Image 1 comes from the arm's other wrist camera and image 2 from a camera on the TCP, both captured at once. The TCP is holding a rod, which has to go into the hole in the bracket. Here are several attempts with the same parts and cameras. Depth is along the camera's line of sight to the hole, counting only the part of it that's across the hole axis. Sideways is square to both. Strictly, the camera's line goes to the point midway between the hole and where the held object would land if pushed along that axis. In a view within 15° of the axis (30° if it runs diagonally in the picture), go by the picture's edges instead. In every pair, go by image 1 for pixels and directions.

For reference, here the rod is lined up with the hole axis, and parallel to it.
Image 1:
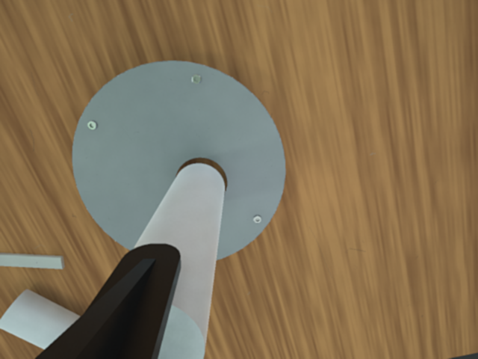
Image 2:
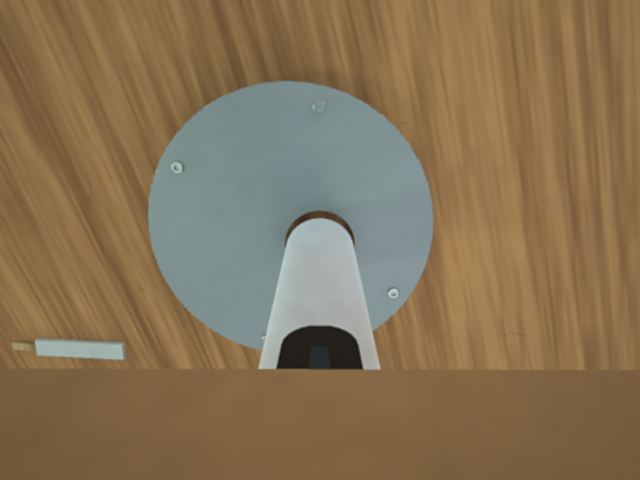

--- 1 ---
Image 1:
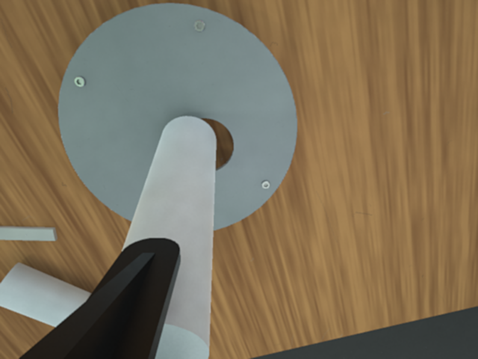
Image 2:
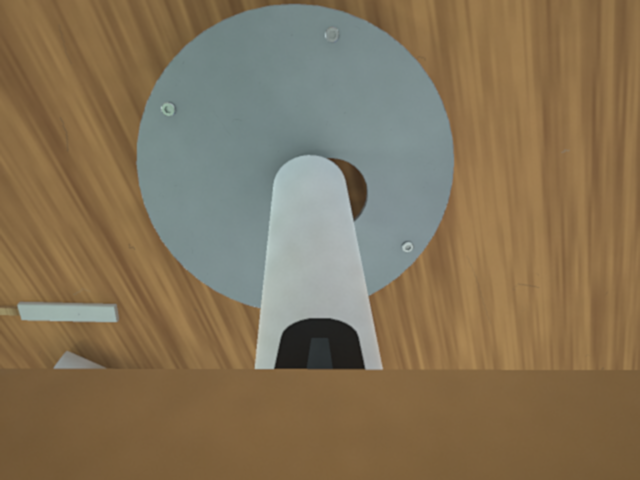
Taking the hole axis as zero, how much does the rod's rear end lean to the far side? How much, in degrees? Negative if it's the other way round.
9.6

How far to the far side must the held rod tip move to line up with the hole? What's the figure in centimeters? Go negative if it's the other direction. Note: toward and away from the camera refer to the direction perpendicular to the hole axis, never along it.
0.16

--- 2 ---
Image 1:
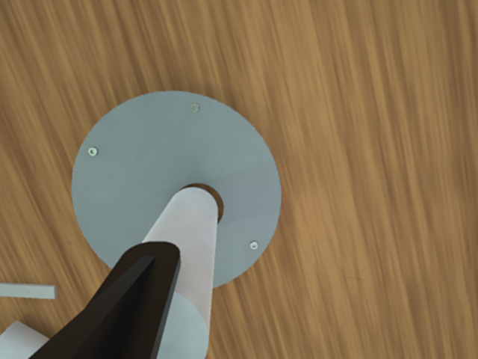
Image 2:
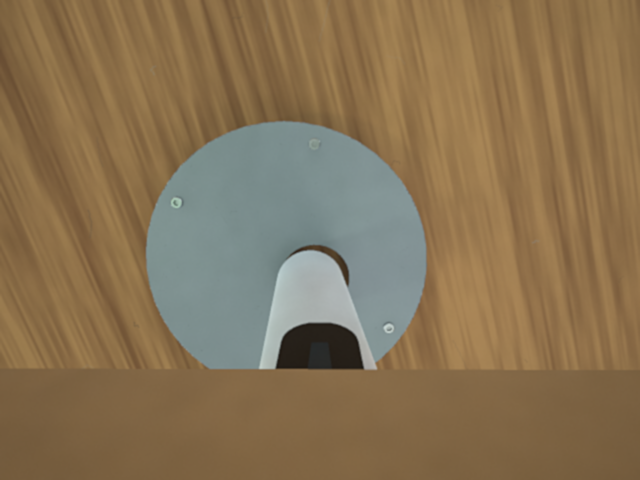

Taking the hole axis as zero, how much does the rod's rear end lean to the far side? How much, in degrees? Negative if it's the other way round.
-2.9

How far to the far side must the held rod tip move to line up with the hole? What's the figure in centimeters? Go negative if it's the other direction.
-0.09

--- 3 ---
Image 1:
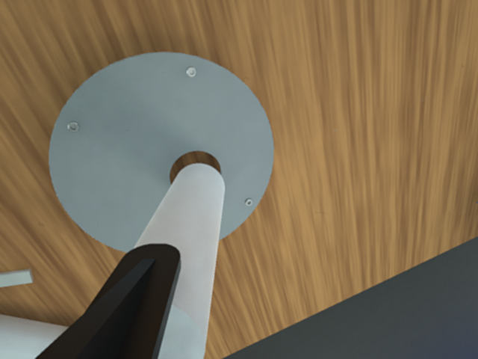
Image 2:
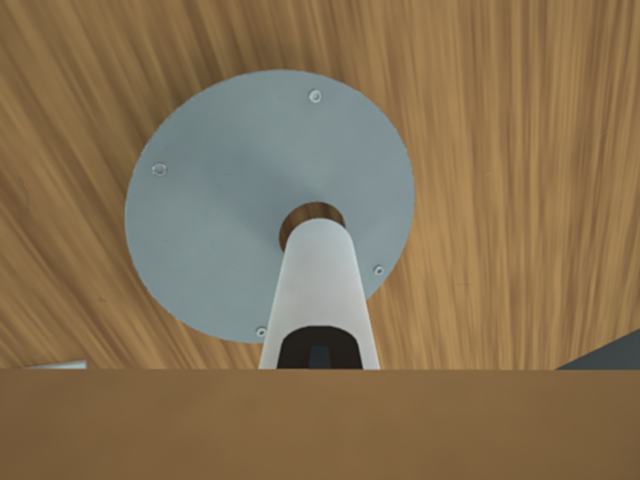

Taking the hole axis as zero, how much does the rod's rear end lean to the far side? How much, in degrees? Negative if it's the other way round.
-13.3

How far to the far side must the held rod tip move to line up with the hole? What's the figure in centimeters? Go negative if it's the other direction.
-0.26

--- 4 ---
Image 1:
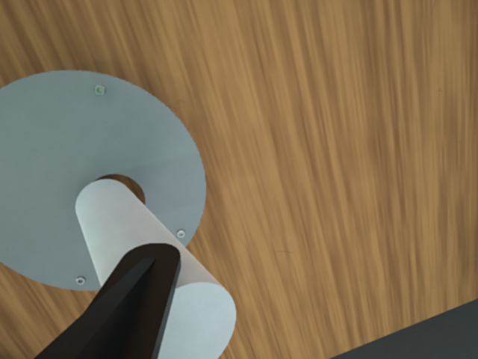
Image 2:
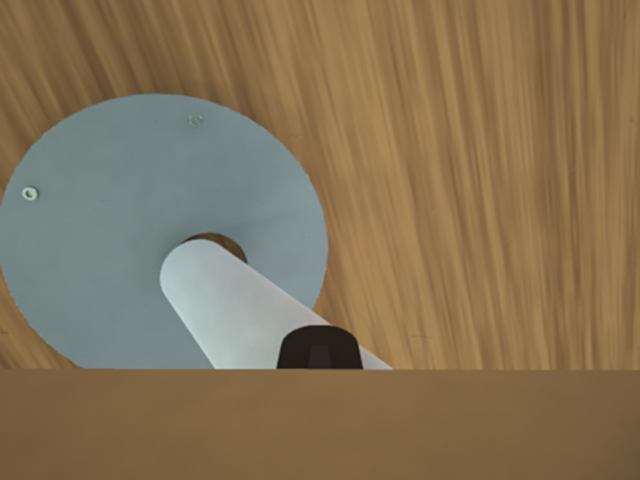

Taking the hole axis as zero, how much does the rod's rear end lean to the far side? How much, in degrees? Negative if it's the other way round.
-13.1

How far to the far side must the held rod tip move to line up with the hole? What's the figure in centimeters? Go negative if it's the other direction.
-0.21
